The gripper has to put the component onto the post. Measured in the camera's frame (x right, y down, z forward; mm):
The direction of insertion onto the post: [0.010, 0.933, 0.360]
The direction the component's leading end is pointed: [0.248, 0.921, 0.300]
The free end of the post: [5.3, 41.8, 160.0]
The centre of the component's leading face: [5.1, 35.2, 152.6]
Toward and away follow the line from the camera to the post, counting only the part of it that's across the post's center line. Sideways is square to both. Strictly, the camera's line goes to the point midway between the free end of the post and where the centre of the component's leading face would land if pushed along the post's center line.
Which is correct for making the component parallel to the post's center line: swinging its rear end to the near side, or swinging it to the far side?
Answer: near side
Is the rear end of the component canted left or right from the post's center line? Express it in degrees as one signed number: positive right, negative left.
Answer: -14
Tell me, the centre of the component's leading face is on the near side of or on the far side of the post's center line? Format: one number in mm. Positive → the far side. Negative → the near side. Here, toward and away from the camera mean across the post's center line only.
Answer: -4.5
